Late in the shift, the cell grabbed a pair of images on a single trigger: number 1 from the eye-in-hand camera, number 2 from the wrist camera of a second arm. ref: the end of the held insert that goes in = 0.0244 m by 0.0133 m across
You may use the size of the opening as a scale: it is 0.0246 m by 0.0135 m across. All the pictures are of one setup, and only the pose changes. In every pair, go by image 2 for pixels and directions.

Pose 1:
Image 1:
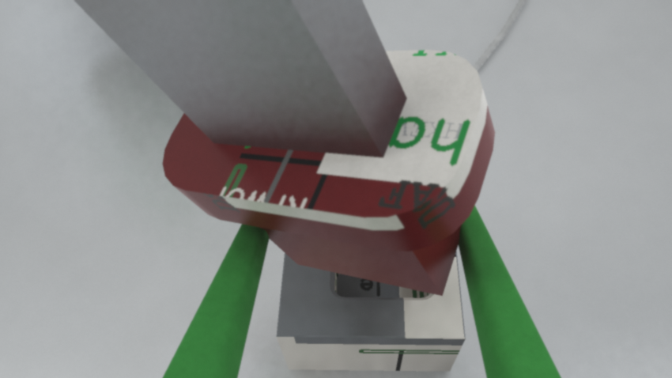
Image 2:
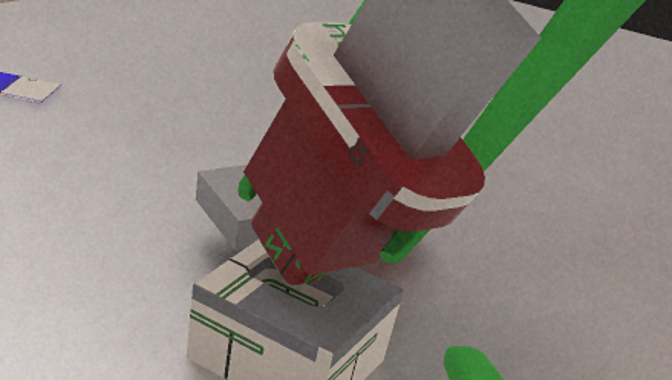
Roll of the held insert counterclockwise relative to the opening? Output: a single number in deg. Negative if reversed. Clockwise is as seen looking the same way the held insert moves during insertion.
-21
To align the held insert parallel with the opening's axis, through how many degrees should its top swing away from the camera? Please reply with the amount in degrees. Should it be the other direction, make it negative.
+10
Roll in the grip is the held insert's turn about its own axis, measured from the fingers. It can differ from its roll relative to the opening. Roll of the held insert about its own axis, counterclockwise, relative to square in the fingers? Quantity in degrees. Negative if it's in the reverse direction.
-21
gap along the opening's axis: 7.2 mm

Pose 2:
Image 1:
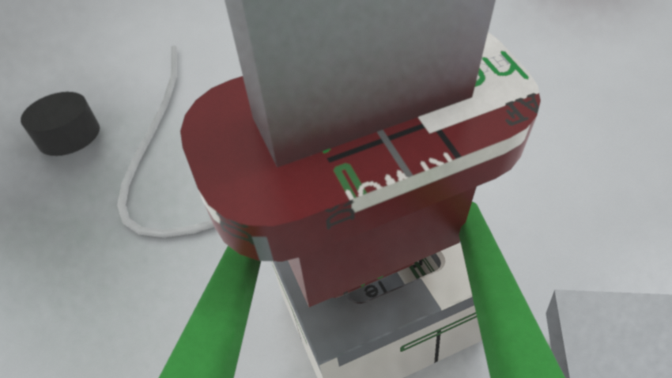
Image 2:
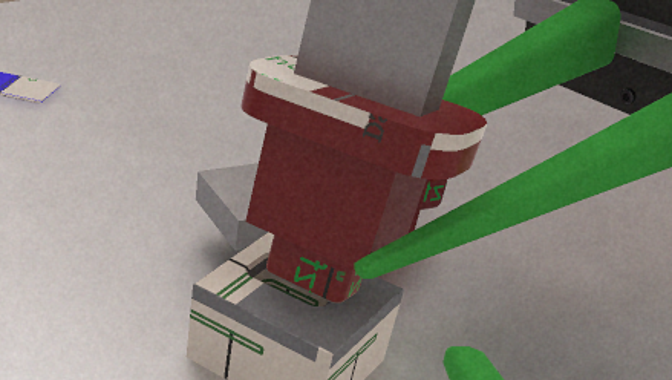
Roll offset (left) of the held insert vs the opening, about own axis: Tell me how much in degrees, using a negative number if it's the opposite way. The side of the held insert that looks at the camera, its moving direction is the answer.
0
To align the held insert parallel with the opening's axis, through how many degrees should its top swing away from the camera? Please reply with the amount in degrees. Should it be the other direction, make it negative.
-8
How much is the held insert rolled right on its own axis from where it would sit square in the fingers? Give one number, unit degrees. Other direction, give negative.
+26
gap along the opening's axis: 2.8 mm

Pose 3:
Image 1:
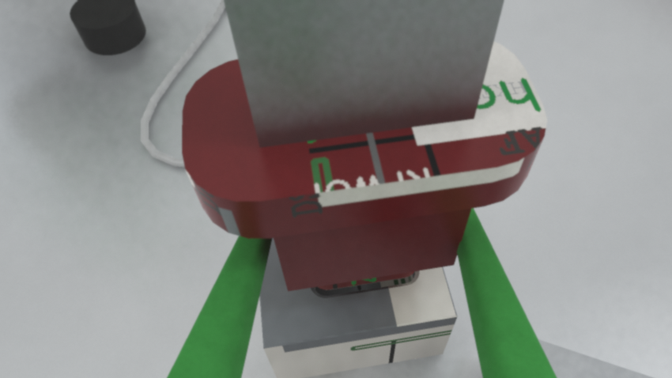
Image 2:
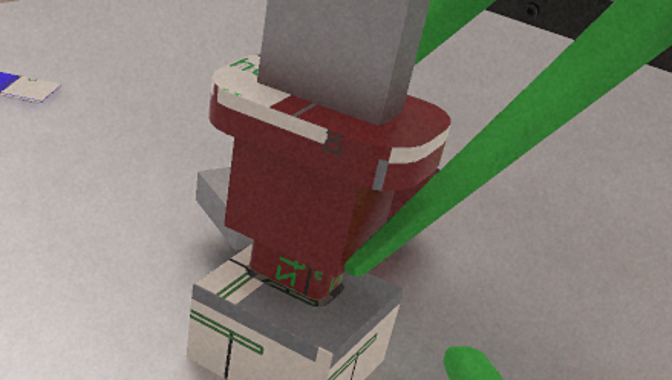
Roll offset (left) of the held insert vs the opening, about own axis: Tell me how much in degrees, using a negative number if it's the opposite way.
0
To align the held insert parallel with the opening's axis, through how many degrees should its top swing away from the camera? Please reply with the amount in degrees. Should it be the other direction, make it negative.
0
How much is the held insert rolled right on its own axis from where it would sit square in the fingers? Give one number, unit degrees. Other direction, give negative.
+10
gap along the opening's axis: 0.9 mm

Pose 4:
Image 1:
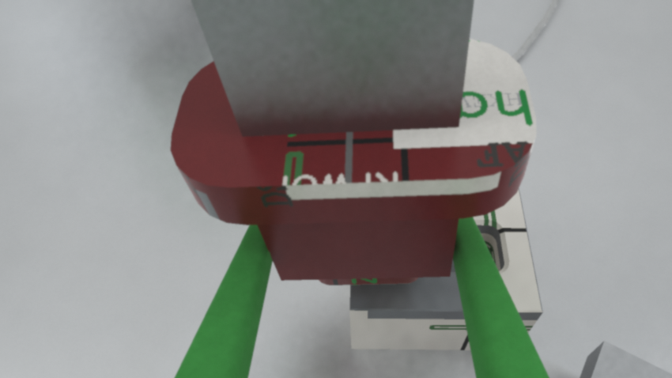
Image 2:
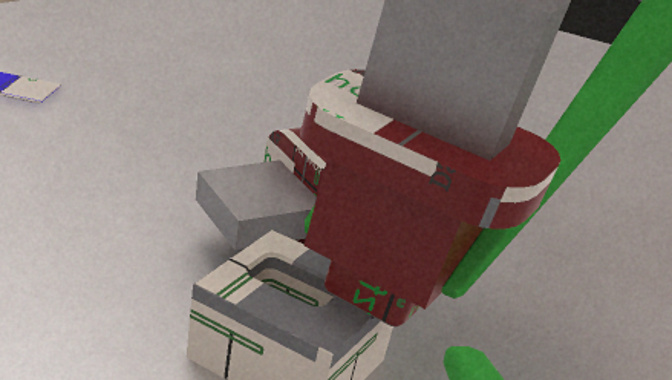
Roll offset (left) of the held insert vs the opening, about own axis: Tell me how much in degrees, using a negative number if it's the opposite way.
0
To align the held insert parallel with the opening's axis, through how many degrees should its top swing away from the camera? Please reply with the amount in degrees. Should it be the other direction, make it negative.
+2
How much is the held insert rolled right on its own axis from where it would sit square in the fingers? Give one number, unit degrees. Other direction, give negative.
0
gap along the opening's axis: 1.0 mm
